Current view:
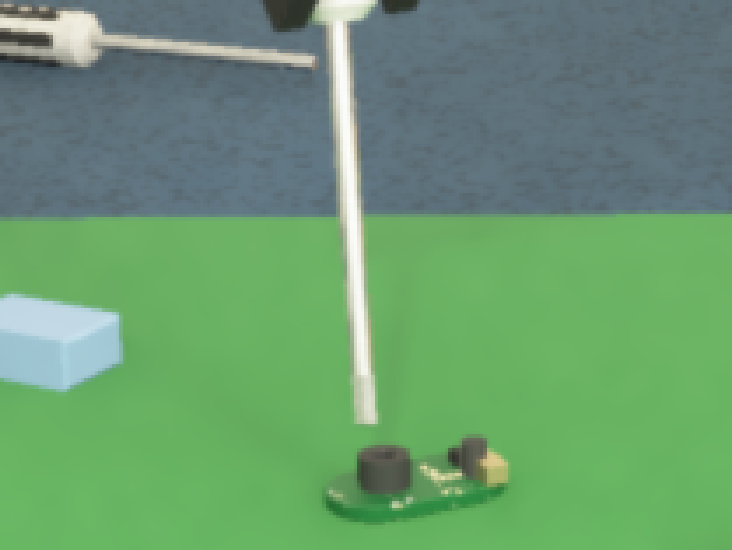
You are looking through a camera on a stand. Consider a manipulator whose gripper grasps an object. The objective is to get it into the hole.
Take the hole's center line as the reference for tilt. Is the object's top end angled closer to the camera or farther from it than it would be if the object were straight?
It's angled farther from the camera.
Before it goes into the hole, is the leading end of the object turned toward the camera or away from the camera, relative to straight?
toward
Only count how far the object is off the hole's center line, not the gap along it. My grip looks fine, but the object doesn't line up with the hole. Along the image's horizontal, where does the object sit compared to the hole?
To the left of it.
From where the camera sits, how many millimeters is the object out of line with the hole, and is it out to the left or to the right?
3 mm, to the left
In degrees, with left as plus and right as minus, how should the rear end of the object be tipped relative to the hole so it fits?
-3°
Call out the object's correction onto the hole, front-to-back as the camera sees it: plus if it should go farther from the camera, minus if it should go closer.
+5 mm
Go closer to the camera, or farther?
Farther.
